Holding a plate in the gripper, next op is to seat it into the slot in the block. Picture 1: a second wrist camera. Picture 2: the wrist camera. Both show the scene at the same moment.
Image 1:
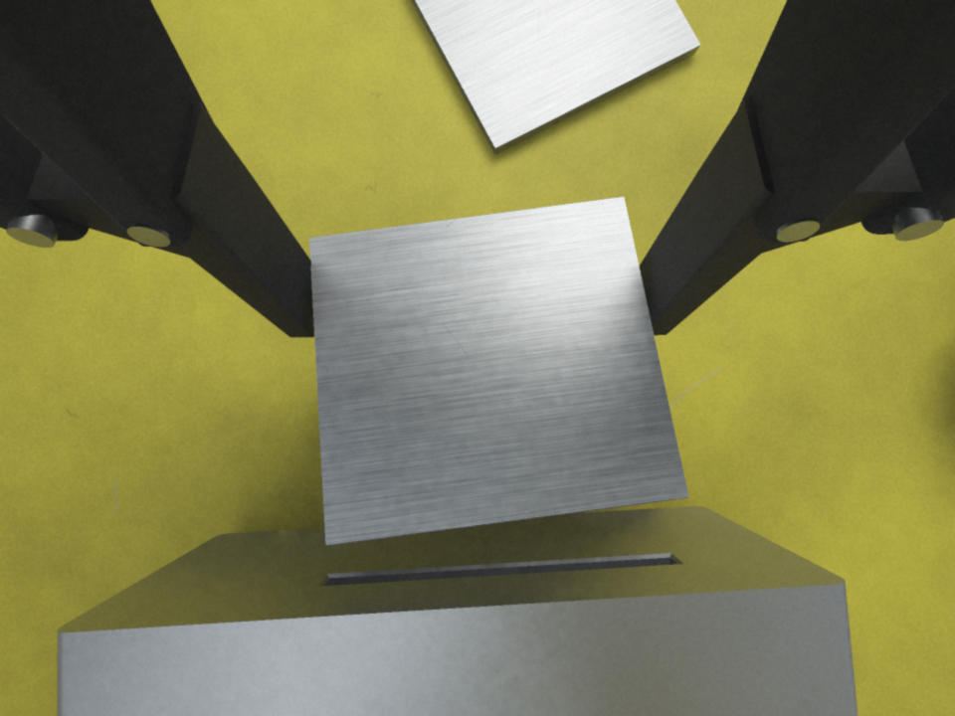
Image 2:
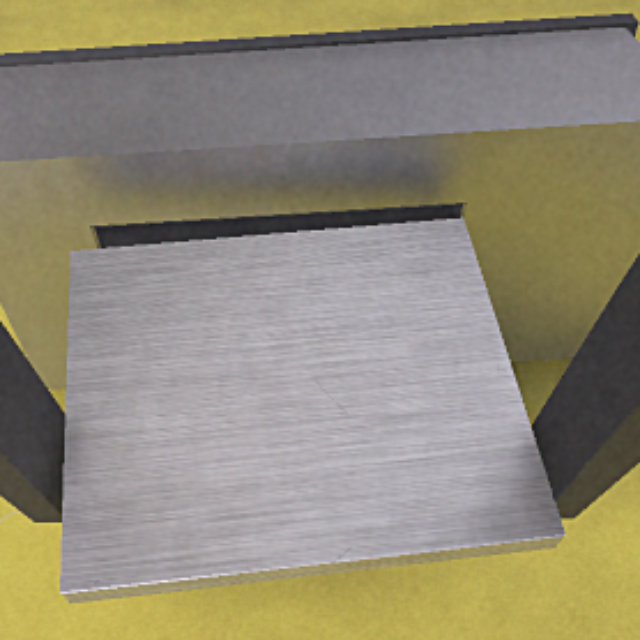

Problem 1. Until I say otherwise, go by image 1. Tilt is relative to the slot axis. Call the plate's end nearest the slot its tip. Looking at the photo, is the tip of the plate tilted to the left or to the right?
To the right.
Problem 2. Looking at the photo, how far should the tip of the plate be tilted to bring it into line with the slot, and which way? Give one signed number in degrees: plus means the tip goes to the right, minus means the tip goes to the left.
-4.7°
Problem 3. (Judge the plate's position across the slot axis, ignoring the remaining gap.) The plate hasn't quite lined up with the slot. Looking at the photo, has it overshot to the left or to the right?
It has overshot to the right.
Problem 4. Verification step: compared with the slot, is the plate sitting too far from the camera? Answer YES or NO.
NO
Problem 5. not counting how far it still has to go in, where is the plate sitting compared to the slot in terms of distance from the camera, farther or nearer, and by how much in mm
nearer, 3.5 mm
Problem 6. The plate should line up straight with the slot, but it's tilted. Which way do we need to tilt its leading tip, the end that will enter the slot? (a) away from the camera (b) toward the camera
a
